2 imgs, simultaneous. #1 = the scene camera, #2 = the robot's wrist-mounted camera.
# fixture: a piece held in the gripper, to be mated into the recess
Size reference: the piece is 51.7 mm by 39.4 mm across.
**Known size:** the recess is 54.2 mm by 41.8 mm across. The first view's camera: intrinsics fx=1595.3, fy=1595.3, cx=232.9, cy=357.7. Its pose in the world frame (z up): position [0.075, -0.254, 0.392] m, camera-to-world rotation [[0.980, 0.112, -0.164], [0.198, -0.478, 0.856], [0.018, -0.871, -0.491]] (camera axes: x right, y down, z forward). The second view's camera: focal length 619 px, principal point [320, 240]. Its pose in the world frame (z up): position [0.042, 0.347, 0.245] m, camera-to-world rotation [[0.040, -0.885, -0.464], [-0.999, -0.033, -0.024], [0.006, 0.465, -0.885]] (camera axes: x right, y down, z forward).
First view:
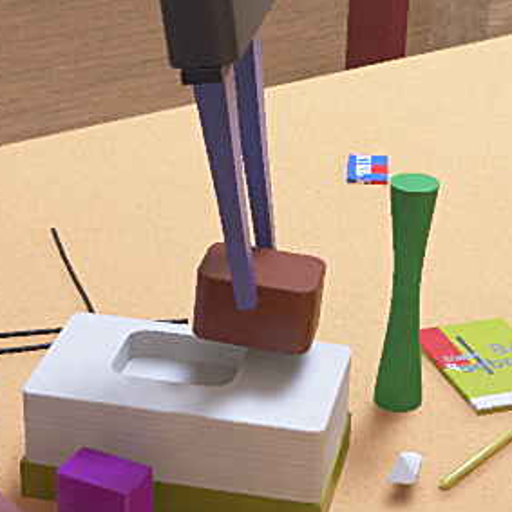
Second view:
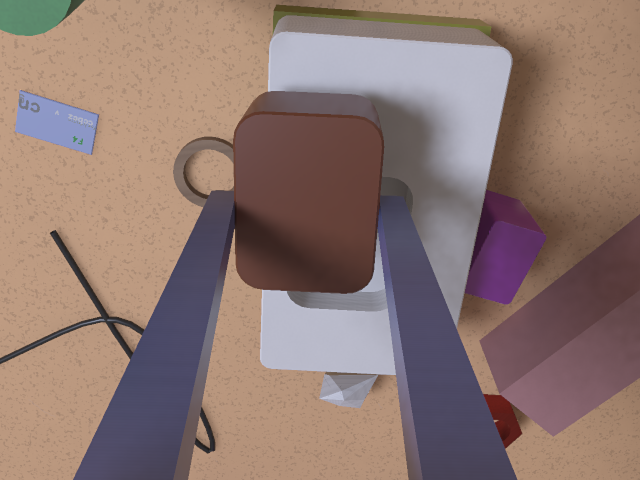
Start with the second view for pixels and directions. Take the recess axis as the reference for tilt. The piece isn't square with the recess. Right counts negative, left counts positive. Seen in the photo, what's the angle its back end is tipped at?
2.1°
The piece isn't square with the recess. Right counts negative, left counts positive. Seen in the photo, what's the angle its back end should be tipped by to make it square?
-2.1°
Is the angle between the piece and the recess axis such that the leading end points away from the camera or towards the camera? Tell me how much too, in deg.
4.0 deg away
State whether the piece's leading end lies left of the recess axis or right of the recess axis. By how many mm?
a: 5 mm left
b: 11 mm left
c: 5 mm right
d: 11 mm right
b
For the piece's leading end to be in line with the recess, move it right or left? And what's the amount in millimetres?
11 mm right
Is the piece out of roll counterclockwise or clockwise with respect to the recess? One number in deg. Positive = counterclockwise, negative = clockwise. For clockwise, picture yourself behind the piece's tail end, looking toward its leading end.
1.8
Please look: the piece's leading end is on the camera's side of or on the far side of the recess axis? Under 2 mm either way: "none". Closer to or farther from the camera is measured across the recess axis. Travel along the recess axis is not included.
Camera's side
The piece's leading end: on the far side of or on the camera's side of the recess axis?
Camera's side
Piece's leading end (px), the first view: [255, 328]
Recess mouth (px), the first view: [179, 357]
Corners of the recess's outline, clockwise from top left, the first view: [132, 327], [251, 342], [229, 389], [105, 372]
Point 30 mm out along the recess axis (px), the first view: [179, 295]
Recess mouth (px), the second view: [347, 246]
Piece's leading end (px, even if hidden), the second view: [311, 175]
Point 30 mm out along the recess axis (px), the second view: [351, 292]
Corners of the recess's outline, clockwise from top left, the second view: [291, 171], [416, 178], [396, 312], [285, 306]
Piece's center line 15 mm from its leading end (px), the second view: [309, 191]
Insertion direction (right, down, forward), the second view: [-0.01, -0.46, 0.89]
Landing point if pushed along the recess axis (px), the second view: [311, 162]
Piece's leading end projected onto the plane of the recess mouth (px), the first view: [255, 350]
